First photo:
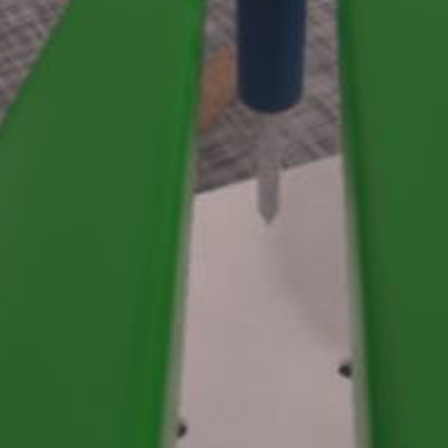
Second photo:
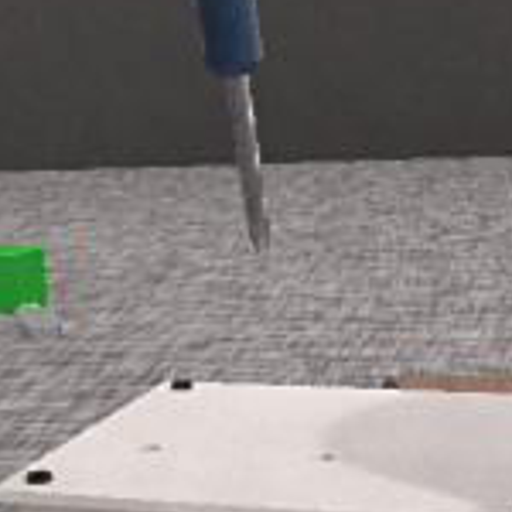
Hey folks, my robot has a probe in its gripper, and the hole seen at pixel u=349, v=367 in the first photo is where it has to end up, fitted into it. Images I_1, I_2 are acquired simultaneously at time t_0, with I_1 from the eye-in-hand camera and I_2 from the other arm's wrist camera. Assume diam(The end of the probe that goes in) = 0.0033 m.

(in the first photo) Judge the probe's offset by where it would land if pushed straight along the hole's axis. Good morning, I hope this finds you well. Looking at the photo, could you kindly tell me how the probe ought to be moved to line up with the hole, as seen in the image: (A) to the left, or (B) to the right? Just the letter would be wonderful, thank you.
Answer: B
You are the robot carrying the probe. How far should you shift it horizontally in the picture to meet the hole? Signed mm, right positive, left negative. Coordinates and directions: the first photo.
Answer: +13 mm
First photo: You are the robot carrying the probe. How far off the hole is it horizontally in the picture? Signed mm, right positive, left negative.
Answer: -13 mm
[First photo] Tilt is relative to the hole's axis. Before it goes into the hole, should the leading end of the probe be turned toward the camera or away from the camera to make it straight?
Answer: toward
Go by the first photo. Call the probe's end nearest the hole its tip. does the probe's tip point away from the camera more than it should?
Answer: yes
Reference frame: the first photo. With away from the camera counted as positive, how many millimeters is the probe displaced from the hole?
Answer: 3 mm
